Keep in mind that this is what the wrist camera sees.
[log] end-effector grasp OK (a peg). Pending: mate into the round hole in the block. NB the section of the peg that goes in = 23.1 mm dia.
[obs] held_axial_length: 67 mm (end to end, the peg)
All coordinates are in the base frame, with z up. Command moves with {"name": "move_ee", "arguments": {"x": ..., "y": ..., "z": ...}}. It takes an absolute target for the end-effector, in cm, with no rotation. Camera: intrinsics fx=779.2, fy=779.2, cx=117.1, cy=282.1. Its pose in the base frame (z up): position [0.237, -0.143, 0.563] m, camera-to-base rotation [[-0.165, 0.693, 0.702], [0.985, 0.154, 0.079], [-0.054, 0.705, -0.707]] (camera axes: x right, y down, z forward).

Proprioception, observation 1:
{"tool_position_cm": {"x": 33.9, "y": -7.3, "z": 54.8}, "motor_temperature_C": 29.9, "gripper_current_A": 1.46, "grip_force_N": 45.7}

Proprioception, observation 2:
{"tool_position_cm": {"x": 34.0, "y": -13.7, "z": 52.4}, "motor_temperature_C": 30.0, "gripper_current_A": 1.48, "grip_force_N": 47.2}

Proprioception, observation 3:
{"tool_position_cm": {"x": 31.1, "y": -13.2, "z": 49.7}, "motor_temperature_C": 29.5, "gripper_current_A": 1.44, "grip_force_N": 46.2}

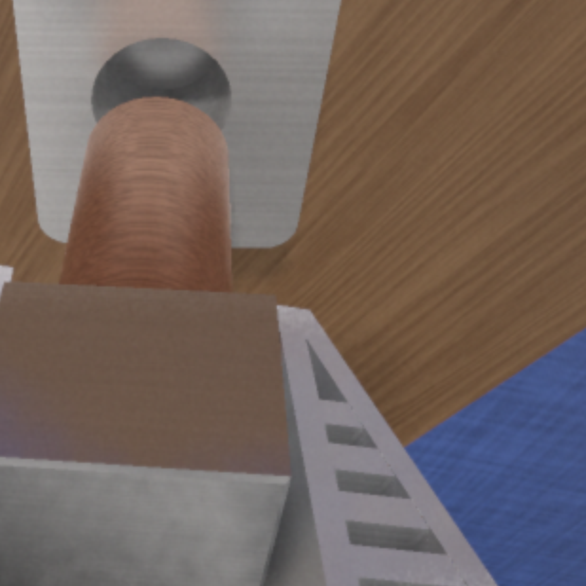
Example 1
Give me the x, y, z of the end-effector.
{"x": 31.1, "y": -13.2, "z": 49.7}
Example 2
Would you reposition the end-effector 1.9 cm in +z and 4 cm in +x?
{"name": "move_ee", "arguments": {"x": 35.1, "y": -13.2, "z": 51.6}}
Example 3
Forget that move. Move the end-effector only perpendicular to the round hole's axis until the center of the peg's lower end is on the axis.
{"name": "move_ee", "arguments": {"x": 30.6, "y": -13.2, "z": 49.7}}
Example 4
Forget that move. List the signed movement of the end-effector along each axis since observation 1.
{"x": -2.8, "y": -5.9, "z": -5.1}
